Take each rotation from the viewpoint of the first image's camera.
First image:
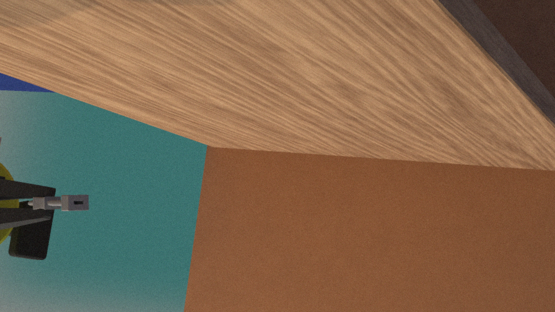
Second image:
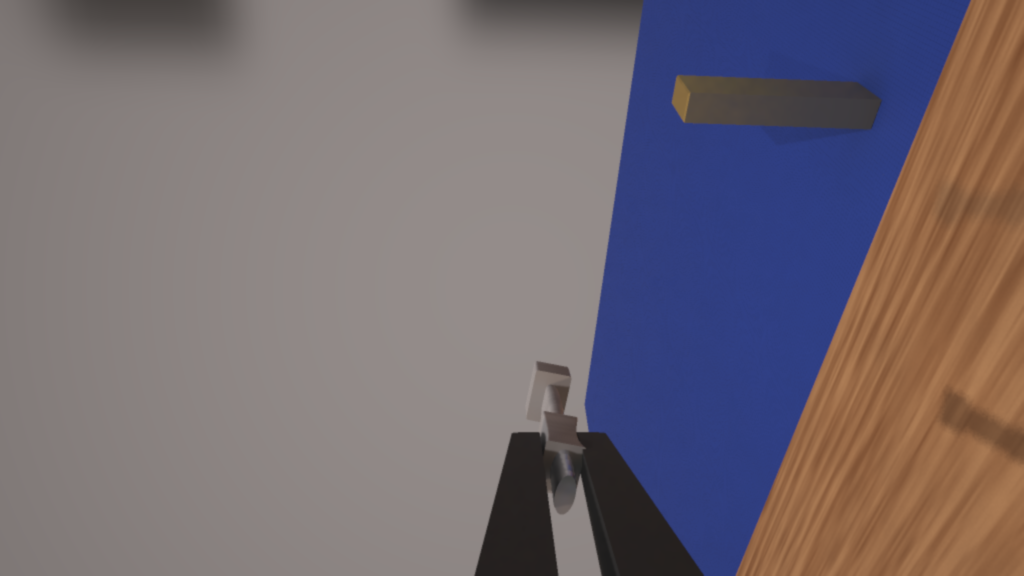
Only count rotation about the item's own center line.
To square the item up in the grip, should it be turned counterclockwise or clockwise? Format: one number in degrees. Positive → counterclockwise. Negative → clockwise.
-11
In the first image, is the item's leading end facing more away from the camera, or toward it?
Toward
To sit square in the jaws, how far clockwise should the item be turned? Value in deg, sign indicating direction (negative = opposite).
+11
